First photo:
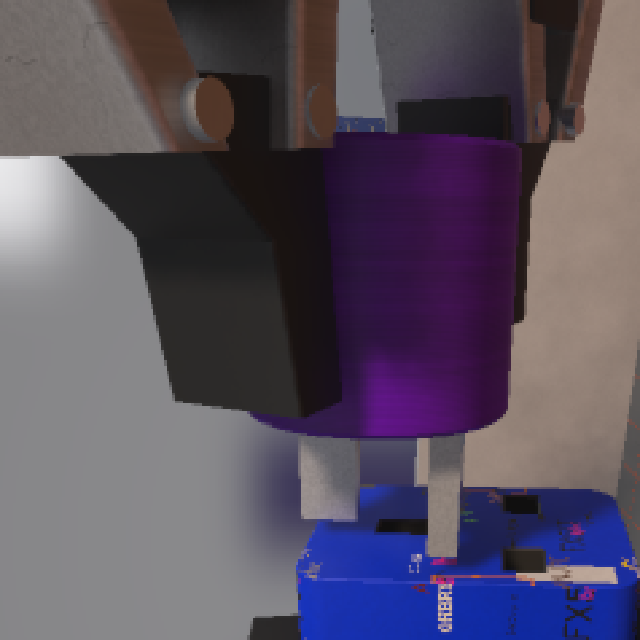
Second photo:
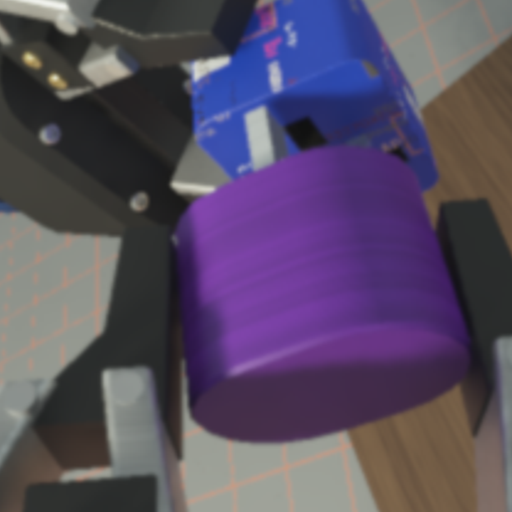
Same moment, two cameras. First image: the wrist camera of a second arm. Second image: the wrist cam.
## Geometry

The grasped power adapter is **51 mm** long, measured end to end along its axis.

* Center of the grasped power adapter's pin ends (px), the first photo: (382, 520)
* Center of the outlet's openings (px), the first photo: (459, 527)
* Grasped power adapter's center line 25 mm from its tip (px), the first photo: (382, 348)
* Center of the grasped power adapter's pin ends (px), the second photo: (282, 140)
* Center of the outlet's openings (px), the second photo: (320, 155)
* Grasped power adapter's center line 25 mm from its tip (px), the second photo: (303, 250)
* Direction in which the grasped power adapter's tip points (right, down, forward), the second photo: [-0.12, -0.75, 0.65]
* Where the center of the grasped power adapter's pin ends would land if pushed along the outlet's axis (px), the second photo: (281, 131)
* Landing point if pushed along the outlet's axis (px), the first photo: (382, 535)

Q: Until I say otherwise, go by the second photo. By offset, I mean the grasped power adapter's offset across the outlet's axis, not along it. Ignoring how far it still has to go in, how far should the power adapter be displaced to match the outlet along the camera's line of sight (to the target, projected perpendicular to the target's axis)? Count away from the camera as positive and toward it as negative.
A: +9 mm

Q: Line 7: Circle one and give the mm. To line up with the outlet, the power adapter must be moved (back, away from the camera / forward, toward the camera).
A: Back, away from the camera, 9 mm

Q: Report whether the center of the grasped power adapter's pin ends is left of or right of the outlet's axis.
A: Left

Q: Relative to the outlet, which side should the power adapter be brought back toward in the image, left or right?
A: Right

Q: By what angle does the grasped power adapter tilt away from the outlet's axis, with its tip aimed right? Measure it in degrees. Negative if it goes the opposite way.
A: -2

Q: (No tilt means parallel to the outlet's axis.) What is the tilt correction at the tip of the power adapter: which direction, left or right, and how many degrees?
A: Right, 2°

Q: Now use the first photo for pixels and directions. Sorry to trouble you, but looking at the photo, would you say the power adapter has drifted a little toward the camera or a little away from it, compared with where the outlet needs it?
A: toward
